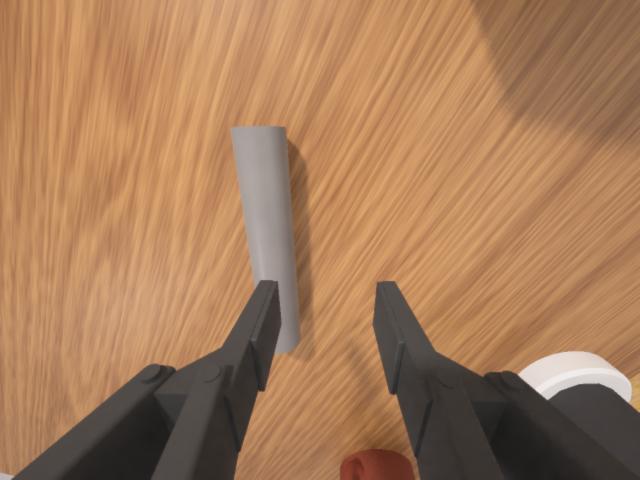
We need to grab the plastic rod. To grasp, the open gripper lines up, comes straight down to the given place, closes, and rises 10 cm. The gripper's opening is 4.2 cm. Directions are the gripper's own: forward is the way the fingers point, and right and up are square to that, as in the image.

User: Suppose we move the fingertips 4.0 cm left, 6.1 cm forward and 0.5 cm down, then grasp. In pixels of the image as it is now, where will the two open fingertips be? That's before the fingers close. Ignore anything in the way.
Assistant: [240, 253] and [299, 253]

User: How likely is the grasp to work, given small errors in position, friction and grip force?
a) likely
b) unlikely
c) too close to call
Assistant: a

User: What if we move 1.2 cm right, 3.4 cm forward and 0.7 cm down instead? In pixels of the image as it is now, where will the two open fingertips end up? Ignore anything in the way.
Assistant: [312, 276] and [384, 276]

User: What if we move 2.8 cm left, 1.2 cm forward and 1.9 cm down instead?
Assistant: [234, 316] and [313, 317]

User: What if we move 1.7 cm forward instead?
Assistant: [286, 281] and [368, 282]

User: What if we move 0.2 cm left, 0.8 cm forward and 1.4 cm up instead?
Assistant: [275, 266] and [368, 267]

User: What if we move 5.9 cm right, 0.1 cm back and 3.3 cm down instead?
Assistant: [403, 360] and [490, 361]

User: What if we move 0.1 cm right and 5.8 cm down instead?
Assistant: [289, 390] and [366, 392]

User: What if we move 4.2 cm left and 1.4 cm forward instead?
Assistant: [204, 284] and [286, 284]
